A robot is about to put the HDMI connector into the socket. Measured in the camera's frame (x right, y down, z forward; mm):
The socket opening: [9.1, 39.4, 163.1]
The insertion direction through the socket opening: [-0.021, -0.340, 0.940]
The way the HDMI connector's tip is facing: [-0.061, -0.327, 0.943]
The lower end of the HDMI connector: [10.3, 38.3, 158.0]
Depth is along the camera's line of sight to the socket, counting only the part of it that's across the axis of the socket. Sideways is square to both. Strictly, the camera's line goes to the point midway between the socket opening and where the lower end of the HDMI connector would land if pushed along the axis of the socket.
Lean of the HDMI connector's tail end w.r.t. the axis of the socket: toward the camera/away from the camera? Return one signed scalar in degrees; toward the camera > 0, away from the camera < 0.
0.4
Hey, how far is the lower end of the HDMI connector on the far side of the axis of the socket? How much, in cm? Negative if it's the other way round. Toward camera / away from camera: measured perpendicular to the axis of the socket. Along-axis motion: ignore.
-0.3
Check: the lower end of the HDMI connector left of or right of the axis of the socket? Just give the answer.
right
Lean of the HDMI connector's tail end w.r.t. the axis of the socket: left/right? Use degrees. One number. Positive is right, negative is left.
2.4
